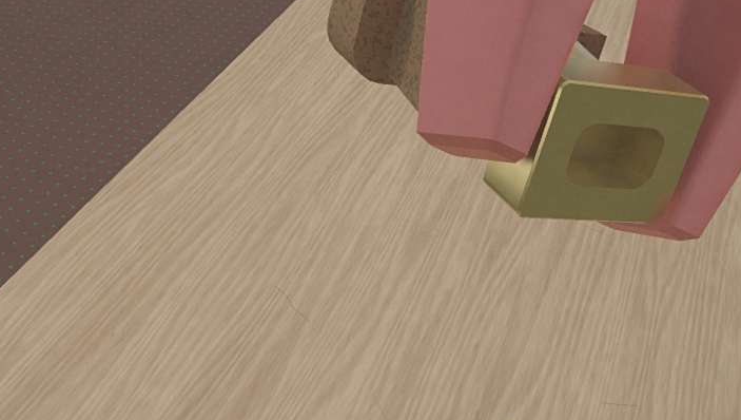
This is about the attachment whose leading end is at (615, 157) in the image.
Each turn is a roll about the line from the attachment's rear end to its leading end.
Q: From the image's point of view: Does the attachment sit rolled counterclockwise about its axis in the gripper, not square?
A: yes
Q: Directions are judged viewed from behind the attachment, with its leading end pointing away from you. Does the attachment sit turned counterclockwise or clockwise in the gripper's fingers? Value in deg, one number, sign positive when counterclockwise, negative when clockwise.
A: -17.0
